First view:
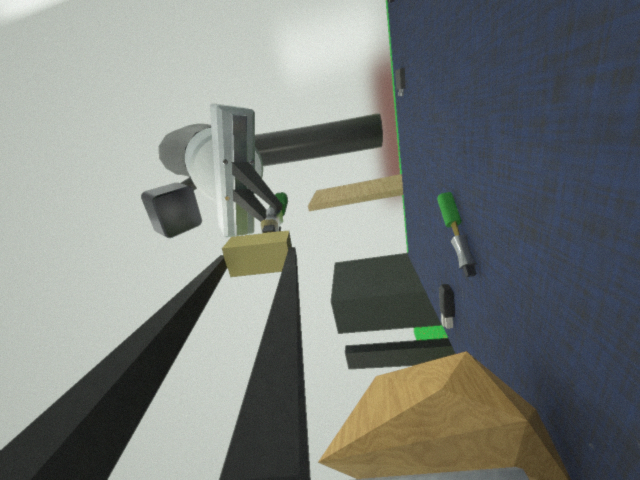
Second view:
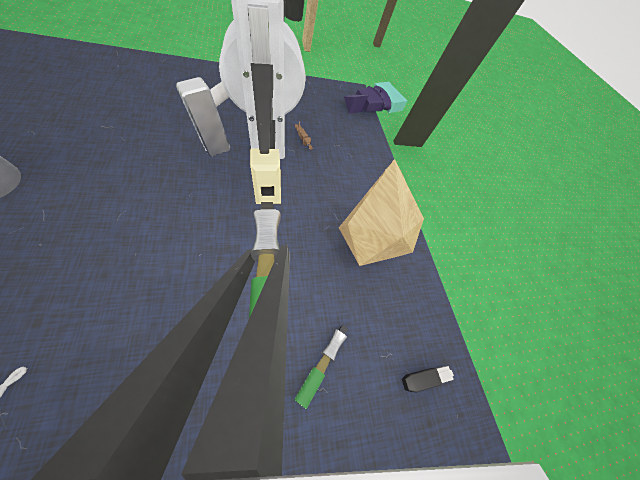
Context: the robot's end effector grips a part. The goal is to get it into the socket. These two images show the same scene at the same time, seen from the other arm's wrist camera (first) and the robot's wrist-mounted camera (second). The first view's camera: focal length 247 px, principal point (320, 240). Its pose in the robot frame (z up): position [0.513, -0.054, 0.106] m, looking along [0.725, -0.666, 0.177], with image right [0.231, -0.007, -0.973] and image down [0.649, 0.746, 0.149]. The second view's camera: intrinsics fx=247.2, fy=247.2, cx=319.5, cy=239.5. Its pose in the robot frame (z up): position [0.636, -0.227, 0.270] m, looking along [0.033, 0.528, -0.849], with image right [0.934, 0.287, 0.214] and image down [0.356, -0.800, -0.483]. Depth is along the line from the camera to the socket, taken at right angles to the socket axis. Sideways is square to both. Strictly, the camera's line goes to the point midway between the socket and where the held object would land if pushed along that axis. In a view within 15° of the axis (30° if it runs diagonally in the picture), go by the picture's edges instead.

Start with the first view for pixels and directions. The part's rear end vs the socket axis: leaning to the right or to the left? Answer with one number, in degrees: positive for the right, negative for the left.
-2
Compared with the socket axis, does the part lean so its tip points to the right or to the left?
Right
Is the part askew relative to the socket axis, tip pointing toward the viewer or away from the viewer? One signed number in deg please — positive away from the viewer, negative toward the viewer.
1
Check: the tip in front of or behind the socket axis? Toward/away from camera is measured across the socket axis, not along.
Behind
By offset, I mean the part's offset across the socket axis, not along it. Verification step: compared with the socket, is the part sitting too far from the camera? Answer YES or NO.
YES
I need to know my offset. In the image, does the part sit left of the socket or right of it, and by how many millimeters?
Left of it, 2.3 mm
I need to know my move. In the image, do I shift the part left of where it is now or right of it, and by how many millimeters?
Right of it, 2.3 mm
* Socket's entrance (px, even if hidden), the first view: (268, 245)
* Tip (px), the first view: (268, 235)
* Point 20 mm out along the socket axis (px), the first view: (274, 231)
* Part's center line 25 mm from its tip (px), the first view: (273, 219)
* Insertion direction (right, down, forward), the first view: [0.01, 0.40, -0.92]
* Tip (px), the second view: (267, 205)
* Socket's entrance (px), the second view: (267, 191)
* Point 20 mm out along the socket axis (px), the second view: (268, 217)
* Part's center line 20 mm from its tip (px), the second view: (266, 235)
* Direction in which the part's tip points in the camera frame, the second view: [-0.11, -0.80, 0.59]
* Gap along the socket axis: 13.9 mm
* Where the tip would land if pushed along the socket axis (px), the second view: (267, 188)
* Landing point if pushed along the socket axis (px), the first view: (263, 245)
